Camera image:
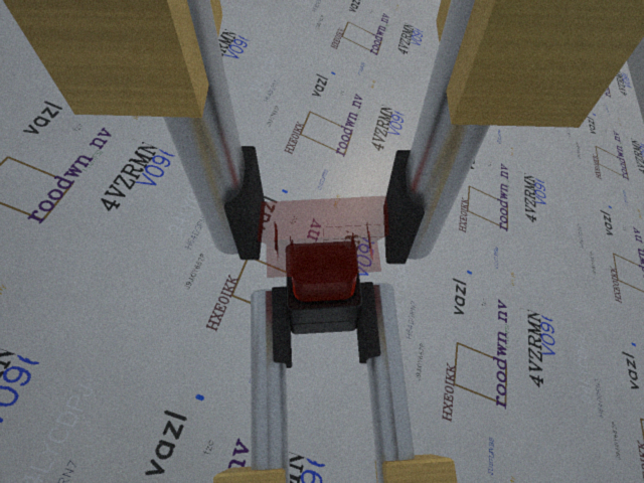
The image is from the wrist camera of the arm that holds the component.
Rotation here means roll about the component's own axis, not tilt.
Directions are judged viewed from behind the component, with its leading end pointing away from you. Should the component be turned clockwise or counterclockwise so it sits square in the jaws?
clockwise
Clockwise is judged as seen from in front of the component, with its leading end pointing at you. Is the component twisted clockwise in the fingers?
yes
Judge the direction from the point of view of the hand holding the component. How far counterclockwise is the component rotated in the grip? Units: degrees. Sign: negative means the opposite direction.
5
